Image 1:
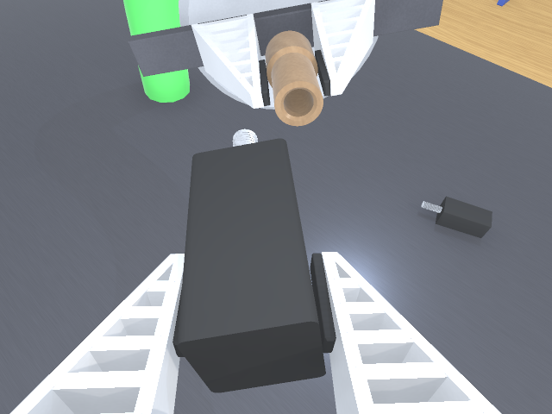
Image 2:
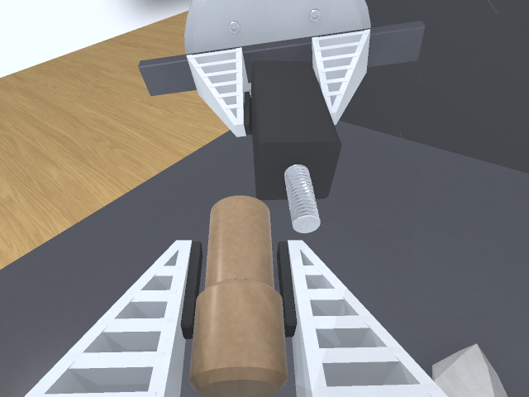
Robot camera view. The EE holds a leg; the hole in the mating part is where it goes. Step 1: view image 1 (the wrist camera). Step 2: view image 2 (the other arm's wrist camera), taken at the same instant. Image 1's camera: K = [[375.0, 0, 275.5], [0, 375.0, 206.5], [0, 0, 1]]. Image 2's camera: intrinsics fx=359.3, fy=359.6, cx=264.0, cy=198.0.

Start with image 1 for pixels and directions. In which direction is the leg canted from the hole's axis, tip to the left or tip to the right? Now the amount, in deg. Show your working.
Tip at (245, 139)
50 mm back along its center line: (253, 267)
If it were straight, that would be at (243, 265)
The difference has a component of 9.0 px to the right
At about 4.56 px/mm, that's 9.0 / 4.56 = 2.0 mm
Its rear end leans asin(2.0 / 50) = 2° that way, so its tip points to the left
Final answer: 2° left

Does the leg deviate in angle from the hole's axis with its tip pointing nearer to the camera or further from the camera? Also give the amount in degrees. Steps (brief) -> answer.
Tip at (245, 139)
50 mm back along its center line: (253, 267)
If it were straight, that would be at (243, 265)
The difference has a component of 3.7 px further from the camera
At about 2.87 px/mm, that's 3.7 / 2.87 = 1.3 mm
Its rear end leans asin(1.3 / 50) = 1° that way, so its tip points nearer to the camera
Final answer: 1° nearer

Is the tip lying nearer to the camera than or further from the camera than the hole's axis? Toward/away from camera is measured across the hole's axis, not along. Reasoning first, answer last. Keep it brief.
Image 1: tip at (245, 139), hole at (298, 104)
Image 2: tip at (306, 225), hole at (240, 215)
Let g be the gap along the axis, d the offset away from image 1's camera, and s the offset to the right in image 1
s ≈ -17.5 mm
In image 1 it looks 6.5 mm out along the axis: 0.48 g + 0.87 d + 0.14 s = 6.5
In image 2 it looks -2.7 mm out along the axis: 0.78 g - 0.62 d - 0.05 s = -2.7
Solving: g = 2.5 mm, d = 8.9 mm
Final answer: Further

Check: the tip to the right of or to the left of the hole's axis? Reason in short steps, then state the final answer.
Tip at (245, 139), hole at (298, 104)
Gap along the axis ≈ 2.5 mm
Pushed straight in, it lands at (245, 135)
Its miss has a component of 56.2 px to the left
Scale that way ≈ 3.21 px/mm
Offset = 56.2 / 3.21 = 17.5 mm
Final answer: Left
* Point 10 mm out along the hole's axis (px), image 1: (302, 121)
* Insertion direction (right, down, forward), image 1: [-0.05, -0.68, 0.73]
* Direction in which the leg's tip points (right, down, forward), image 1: [-0.09, -0.70, 0.71]
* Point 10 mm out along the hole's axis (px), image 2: (240, 185)
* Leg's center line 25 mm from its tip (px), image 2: (294, 164)
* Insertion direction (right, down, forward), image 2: [0.04, 0.76, -0.65]
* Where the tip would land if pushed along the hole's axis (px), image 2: (307, 232)
